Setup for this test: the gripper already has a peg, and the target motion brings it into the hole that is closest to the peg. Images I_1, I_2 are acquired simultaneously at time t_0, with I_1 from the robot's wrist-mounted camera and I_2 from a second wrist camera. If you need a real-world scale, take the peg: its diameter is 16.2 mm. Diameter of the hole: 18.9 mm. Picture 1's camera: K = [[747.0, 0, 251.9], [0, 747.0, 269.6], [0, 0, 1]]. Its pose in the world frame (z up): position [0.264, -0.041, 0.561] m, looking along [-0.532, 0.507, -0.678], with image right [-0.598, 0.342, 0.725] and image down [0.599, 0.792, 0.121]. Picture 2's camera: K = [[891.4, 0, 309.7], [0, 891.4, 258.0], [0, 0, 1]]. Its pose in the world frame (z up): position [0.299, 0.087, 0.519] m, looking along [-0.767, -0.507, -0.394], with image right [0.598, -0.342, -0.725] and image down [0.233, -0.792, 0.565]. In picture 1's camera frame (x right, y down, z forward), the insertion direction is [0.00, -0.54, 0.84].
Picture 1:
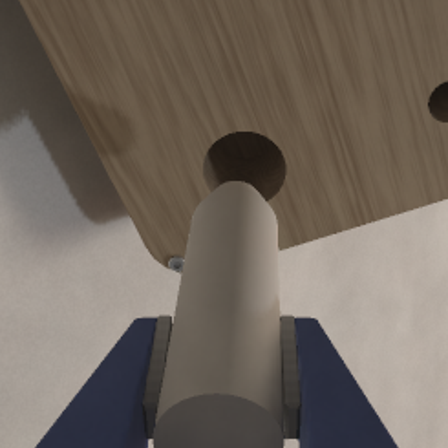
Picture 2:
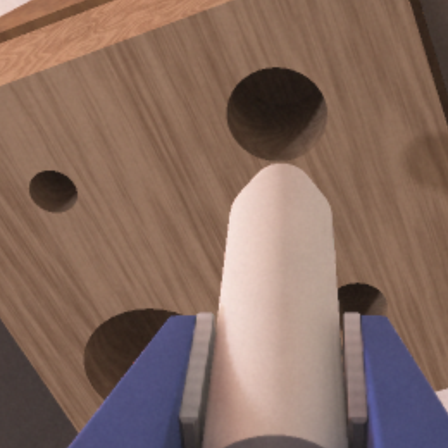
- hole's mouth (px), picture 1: [244, 170]
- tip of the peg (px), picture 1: [236, 204]
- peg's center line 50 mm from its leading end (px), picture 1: [224, 366]
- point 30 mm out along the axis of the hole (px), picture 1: [243, 237]
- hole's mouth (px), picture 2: [277, 115]
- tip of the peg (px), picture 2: [281, 191]
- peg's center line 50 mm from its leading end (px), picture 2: [276, 394]
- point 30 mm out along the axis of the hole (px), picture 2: [271, 192]
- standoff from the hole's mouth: 23.0 mm
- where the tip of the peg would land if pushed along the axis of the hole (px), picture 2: [285, 132]
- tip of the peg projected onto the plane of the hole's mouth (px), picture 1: [237, 156]
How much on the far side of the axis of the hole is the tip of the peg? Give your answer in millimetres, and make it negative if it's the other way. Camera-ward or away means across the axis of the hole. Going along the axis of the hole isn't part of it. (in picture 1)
-3.4
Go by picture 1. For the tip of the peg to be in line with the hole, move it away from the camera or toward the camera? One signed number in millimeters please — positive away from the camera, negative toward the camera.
3.4
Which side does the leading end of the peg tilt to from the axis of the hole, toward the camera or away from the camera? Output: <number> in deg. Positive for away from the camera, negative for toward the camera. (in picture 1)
0.7
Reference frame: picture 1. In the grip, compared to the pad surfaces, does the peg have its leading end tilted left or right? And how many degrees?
right, 0.8°
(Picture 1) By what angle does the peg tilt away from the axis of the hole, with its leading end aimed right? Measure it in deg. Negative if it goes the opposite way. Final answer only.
0.9
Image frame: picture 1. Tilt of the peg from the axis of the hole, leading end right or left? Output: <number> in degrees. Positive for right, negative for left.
0.9
